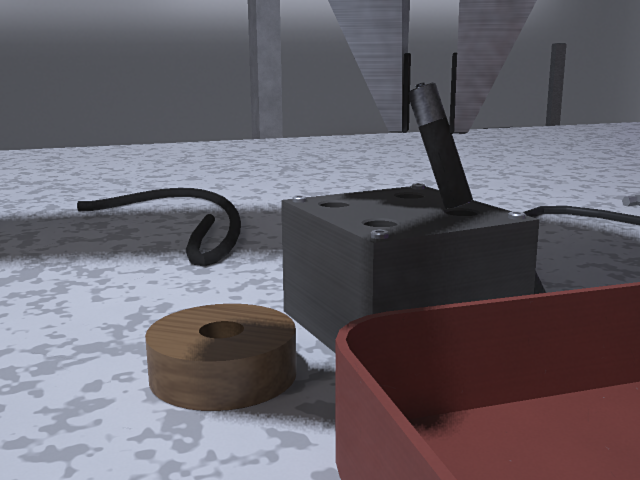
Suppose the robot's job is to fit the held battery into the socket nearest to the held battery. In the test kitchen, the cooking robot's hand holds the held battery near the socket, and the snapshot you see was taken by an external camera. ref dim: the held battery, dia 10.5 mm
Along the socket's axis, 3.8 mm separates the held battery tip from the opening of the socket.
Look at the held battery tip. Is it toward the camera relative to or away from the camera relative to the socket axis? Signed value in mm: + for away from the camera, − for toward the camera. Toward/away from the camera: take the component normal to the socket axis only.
-4.7

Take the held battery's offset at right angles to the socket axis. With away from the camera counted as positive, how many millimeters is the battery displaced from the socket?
-4.7 mm

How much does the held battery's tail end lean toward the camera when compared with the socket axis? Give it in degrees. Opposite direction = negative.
-5

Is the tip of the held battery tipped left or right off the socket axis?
right

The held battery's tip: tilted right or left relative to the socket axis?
right

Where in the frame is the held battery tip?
(459, 204)

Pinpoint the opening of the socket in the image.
(461, 212)

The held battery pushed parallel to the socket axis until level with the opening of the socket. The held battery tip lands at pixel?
(458, 214)

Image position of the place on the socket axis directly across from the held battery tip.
(462, 202)
